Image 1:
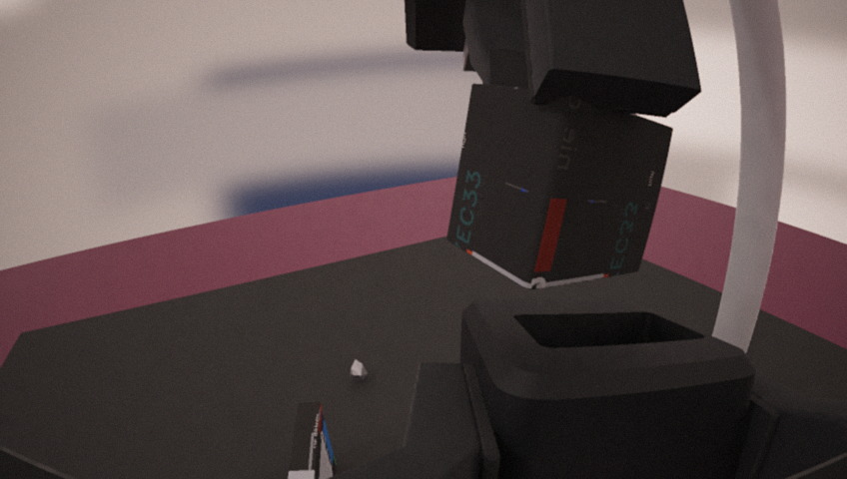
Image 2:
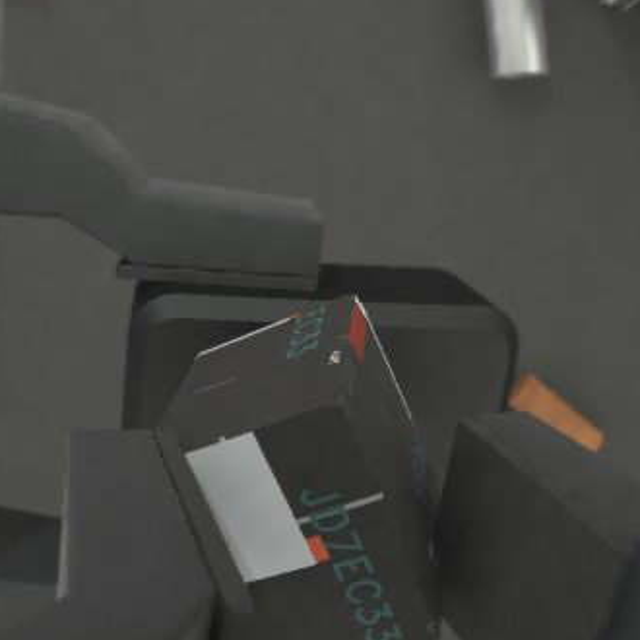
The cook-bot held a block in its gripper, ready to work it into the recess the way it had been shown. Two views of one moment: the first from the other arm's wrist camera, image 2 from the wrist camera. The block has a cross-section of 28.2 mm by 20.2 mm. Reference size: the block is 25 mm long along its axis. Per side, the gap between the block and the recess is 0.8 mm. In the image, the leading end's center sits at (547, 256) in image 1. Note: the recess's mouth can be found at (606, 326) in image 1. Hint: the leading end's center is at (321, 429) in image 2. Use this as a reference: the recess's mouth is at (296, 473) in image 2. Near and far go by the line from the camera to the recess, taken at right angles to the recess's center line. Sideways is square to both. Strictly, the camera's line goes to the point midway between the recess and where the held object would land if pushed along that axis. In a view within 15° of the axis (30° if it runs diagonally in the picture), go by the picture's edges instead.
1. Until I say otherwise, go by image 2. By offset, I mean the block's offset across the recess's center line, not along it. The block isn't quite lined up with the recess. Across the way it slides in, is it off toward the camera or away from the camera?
toward
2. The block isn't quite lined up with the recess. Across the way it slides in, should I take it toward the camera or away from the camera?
away
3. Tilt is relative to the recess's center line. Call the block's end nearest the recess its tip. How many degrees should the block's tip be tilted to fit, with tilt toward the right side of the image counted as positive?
-16°
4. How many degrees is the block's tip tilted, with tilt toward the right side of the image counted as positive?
16°
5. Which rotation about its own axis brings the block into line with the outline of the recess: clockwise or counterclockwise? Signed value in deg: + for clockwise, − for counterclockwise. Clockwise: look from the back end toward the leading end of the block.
+31
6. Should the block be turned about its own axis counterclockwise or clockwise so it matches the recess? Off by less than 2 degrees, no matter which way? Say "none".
Clockwise
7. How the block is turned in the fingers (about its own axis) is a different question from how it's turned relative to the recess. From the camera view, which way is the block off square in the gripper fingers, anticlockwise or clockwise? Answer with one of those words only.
anticlockwise
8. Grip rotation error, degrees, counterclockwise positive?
+34°
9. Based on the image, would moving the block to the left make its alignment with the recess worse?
No
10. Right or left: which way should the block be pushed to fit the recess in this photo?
It should be pushed to the left.
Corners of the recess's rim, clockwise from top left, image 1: (511, 314), (648, 311), (710, 337), (542, 348)
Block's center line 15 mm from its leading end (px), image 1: (567, 166)
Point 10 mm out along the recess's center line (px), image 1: (610, 270)
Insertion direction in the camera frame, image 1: [-0.02, 1.00, 0.04]
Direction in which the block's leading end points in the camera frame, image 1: [-0.15, 0.95, 0.29]
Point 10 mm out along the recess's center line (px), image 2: (306, 509)
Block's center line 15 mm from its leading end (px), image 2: (305, 502)
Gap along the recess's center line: 12.3 mm
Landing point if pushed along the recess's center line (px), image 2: (306, 390)
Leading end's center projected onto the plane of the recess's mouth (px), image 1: (543, 329)
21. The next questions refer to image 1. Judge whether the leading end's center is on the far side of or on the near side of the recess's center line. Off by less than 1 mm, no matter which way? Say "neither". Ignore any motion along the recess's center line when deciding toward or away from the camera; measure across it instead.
Near side
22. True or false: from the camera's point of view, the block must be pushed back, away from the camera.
True
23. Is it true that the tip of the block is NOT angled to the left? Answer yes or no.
no
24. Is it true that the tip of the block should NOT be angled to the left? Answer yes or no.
yes
